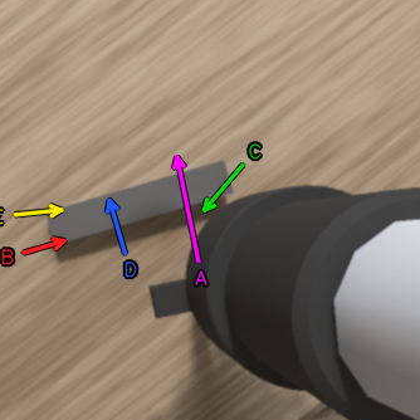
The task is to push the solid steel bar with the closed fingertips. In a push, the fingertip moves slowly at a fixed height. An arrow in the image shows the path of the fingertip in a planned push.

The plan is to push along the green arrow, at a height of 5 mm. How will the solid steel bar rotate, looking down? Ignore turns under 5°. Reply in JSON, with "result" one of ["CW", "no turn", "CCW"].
{"result": "CW"}
